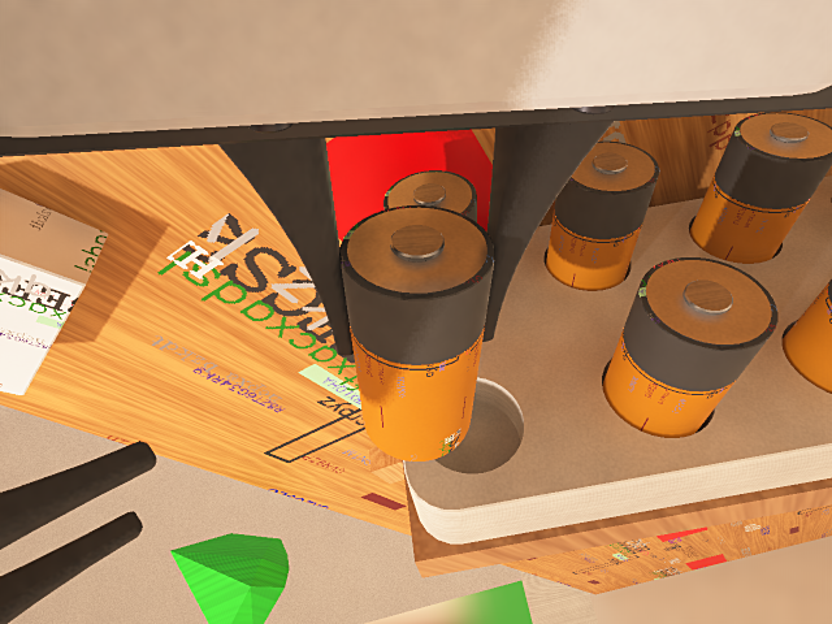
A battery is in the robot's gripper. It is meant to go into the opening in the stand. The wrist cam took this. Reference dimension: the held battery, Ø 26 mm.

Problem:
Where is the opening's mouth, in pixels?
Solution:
[470, 422]
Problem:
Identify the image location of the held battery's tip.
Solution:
[416, 412]
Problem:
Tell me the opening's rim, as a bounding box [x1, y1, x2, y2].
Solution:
[418, 377, 523, 473]
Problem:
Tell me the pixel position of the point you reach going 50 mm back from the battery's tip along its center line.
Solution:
[417, 245]
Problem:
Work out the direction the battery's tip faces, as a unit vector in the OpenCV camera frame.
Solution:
[0.00, 0.71, 0.71]
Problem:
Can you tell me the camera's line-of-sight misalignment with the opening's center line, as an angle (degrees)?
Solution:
27°
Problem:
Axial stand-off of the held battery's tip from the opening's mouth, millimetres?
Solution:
13 mm
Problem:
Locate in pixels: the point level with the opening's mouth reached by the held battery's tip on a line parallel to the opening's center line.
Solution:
[422, 437]
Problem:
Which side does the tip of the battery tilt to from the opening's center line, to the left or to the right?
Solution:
left
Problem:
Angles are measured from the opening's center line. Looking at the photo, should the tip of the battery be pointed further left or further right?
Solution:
It should be pointed further right.
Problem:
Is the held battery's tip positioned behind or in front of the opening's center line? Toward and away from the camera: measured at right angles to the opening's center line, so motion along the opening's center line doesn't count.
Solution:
in front
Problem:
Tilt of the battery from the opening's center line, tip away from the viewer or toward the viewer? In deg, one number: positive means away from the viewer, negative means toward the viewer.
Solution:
-5
